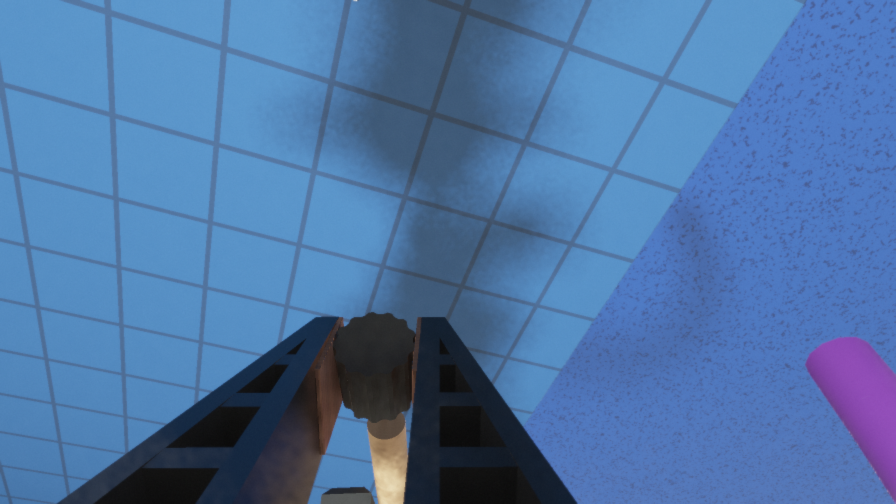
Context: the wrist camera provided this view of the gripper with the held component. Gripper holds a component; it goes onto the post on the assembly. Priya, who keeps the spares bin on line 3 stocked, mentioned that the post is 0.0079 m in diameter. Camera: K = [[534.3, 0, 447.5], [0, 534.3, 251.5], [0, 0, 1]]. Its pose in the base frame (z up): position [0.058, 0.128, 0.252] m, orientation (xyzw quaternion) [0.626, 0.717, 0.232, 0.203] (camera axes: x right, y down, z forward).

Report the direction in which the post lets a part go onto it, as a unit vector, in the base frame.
[0.99, 0.13, -0.01]
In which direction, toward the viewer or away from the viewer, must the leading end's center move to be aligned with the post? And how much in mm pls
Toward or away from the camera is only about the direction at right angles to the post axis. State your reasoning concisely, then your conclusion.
Leading end at [379, 389], post at [386, 422]
Gap along the axis ≈ 12.2 mm
Pushed straight on, it lands at [384, 427]
Its miss has a component of 4.8 px toward the viewer
Scale that way ≈ 4.13 px/mm
Offset = 4.8 / 4.13 = 1.2 mm
=> Away, 1.2 mm
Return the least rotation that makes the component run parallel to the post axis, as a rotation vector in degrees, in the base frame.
[0, -3, 1]
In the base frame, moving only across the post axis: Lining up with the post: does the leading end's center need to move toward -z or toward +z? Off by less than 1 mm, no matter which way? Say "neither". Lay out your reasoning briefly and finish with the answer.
Move to the right ≈ 0.5 mm, along [-0.13, 0.97, -0.19]
Move away from the viewer ≈ 1.2 mm, along [0.01, -0.19, -0.98]
z: 0.5 × -0.19 + 1.2 × -0.98 = -1.3 mm
=> -z
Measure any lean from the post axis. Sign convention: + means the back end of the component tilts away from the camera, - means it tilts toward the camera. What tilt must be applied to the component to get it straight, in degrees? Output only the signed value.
+3
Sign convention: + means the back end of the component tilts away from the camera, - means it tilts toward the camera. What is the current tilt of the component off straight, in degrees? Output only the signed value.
-3
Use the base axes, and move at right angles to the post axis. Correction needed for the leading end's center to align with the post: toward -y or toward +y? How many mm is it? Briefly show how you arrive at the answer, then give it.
Move to the right ≈ 0.5 mm, along [-0.13, 0.97, -0.19]
Move away from the viewer ≈ 1.2 mm, along [0.01, -0.19, -0.98]
y: 0.5 × 0.97 + 1.2 × -0.19 = 0.3 mm
=> +y, 0.3 mm
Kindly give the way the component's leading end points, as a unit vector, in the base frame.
[0.99, 0.12, -0.07]
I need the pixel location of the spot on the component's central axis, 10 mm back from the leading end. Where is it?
[376, 355]
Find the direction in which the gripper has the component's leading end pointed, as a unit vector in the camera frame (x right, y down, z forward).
[-0.01, 0.77, 0.64]
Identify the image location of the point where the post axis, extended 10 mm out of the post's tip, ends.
[382, 391]
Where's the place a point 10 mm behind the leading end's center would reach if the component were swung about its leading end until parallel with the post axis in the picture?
[375, 353]
